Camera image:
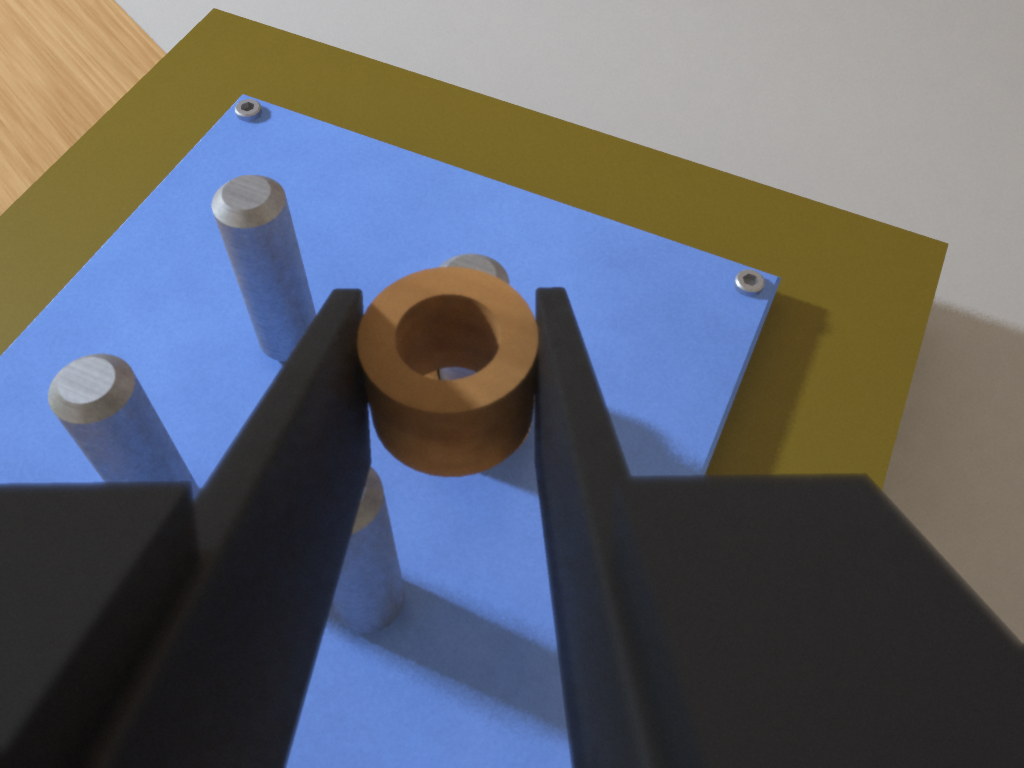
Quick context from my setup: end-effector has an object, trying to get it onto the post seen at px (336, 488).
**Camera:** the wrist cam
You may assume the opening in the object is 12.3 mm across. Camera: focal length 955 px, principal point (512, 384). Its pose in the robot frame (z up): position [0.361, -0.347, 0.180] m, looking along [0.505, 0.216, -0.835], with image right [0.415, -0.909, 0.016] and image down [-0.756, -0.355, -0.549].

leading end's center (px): (452, 406)
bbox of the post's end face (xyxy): [306, 462, 365, 515]
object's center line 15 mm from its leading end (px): (448, 337)
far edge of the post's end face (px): (332, 463)
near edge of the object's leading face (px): (468, 476)
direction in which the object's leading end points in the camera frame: [-0.02, 0.55, 0.84]
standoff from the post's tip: 4.0 mm
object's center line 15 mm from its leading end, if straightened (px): (448, 337)
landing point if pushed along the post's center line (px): (453, 422)
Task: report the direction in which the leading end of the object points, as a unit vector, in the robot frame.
[0.00, 0.00, -1.00]
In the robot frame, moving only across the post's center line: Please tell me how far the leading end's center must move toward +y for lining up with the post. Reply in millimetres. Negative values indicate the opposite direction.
9.1
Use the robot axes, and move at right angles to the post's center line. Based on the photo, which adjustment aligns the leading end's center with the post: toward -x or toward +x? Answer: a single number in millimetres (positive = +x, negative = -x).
-15.0
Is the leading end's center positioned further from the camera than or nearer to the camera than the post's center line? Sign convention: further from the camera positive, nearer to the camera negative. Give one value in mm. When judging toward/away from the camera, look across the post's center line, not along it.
6.5
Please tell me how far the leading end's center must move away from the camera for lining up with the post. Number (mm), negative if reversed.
-6.5
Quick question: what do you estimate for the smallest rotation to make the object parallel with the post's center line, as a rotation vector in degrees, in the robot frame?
[0, 0, 0]
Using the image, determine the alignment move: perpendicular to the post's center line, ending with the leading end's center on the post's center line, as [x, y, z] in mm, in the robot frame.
[-15.0, 9.1, 0.0]
